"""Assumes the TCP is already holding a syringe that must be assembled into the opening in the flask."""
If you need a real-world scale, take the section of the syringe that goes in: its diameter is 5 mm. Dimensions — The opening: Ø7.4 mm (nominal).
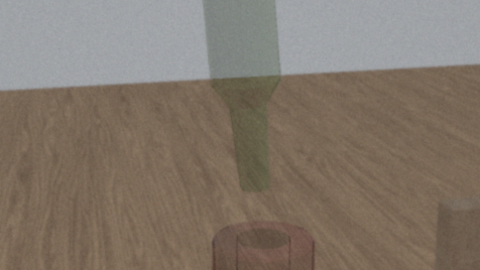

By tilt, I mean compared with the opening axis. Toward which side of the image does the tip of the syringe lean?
Right

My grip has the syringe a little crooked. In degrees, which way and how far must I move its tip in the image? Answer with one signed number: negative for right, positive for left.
5°
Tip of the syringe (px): (255, 187)
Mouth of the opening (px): (263, 238)
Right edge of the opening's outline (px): (290, 238)
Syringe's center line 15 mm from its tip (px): (245, 77)
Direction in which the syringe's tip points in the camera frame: [0.09, 0.97, 0.21]
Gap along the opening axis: 0.0077 m
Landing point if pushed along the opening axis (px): (255, 241)
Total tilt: 5 deg
